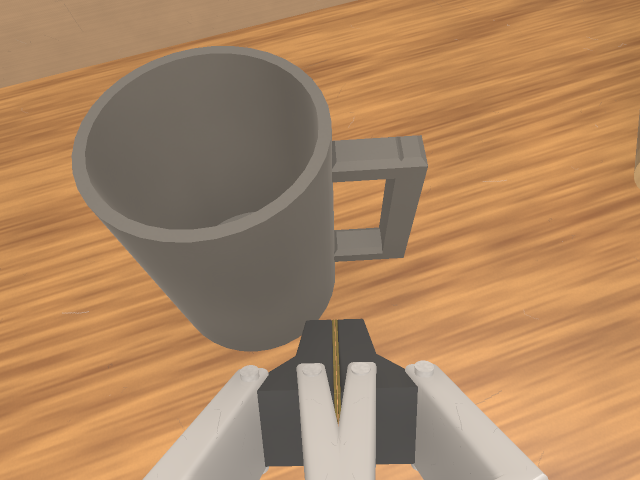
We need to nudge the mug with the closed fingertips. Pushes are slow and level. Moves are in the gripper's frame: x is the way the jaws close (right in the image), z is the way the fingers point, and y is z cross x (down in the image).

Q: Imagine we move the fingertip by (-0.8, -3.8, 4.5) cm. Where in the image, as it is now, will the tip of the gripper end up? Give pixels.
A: (310, 196)

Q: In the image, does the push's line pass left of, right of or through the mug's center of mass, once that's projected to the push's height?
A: Right of it

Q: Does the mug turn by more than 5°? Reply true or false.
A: true
